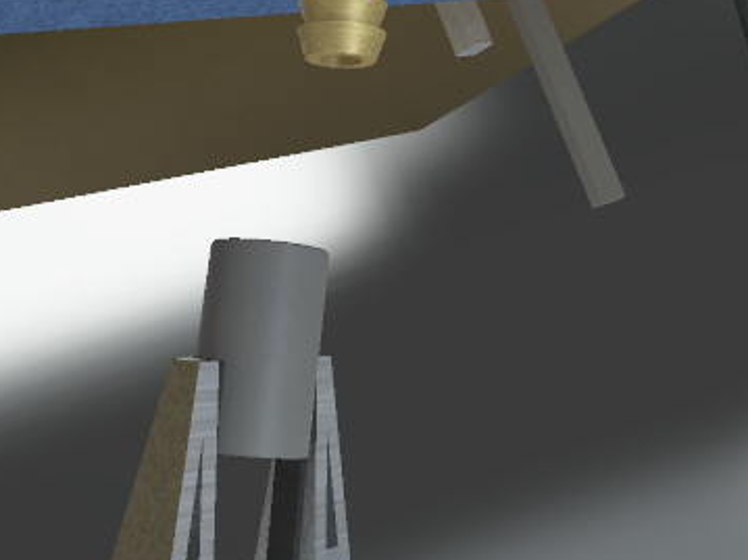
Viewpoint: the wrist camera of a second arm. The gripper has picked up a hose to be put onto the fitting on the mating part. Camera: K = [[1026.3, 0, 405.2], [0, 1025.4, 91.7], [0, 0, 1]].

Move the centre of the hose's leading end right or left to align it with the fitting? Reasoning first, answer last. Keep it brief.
Leading end at (270, 247), fitting at (340, 60)
Gap along the axis ≈ 26.2 mm
Pushed straight on, it lands at (281, 67)
Its miss has a component of 58.5 px left
Scale that way ≈ 6.98 px/mm
Offset = 58.5 / 6.98 = 8.4 mm
Answer: right
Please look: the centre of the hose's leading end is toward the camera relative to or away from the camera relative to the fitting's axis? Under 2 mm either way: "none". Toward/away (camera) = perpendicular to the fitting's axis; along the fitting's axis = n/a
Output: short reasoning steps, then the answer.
Leading end at (270, 247), fitting at (340, 60)
Gap along the axis ≈ 26.2 mm
Pushed straight on, it lands at (281, 67)
Its miss has a component of 10.4 px away from the camera
Scale that way ≈ 1.52 px/mm
Offset = 10.4 / 1.52 = 6.8 mm
Answer: away
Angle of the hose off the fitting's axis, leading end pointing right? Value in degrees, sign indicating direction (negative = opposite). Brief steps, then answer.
Leading end at (270, 247)
20 mm back along its center line: (253, 393)
If it were straight, that would be at (262, 393)
The difference has a component of 8.8 px left
At about 7.35 px/mm, that's 8.8 / 7.35 = 1.2 mm
Its rear end leans asin(1.2 / 20) = 3° that way, so its leading end points right
Answer: 3
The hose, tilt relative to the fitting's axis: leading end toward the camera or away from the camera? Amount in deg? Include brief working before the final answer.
If it were straight, the hose would be seen about 88° from end-on
It's seen about 83° from end-on
Its rear end leans 88 - 83 = 5° toward the camera, so its leading end points away from the camera
Answer: away, 5 degrees
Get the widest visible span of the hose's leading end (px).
118 px
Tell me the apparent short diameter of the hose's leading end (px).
14 px
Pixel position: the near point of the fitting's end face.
(341, 52)
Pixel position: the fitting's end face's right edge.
(375, 62)
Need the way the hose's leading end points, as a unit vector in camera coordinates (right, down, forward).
[0.09, -0.96, 0.28]
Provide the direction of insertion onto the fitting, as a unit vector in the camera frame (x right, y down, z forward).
[0.03, -0.98, 0.20]
